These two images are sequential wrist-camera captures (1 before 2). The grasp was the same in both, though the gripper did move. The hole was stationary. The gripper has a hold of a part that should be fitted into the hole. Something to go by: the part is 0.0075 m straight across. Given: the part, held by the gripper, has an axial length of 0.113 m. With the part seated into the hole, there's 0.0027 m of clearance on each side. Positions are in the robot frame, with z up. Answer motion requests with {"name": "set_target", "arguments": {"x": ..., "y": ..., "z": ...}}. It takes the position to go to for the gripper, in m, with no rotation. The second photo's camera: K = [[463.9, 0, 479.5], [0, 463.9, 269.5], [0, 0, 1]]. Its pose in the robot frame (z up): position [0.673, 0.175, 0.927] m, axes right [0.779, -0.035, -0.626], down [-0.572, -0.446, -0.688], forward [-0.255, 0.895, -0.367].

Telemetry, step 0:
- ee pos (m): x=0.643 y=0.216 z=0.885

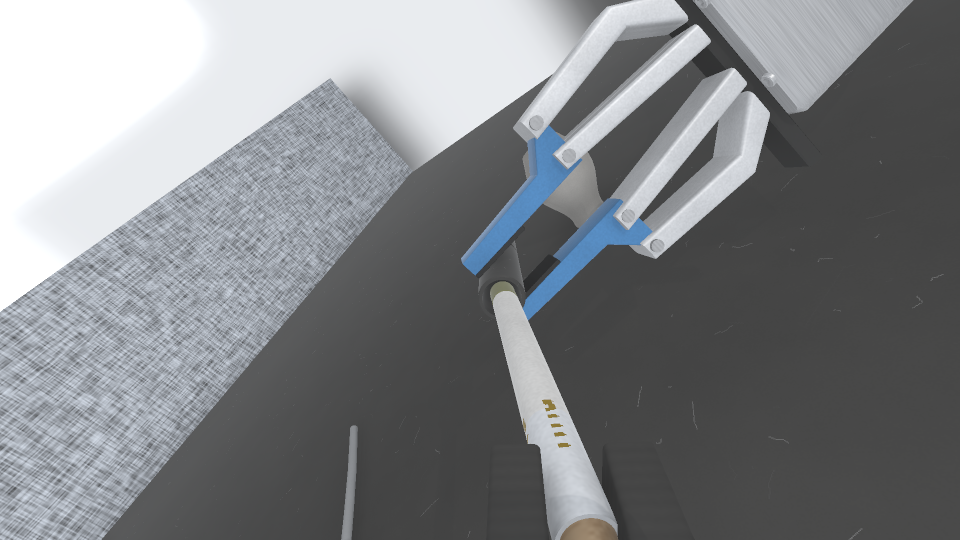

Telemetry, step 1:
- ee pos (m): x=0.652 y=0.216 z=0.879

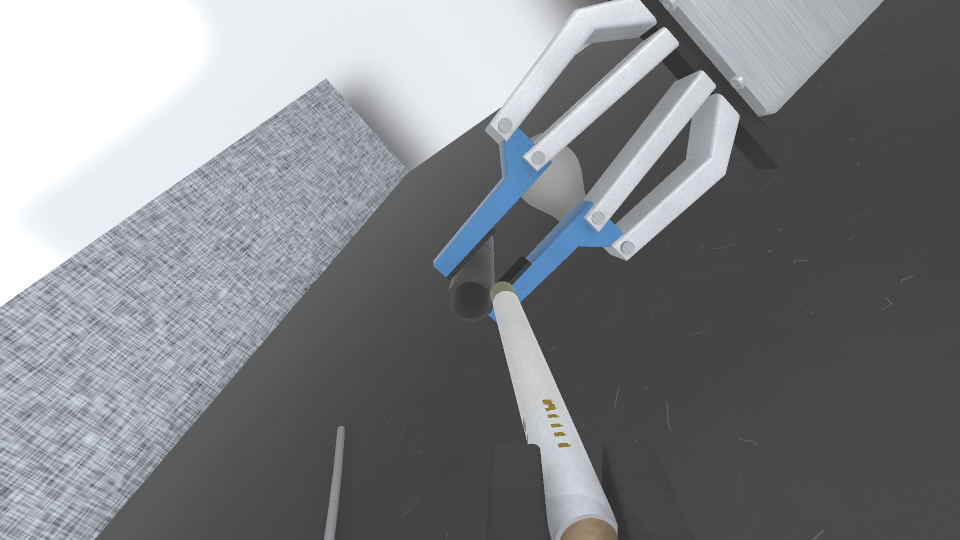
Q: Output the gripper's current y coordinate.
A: 0.216
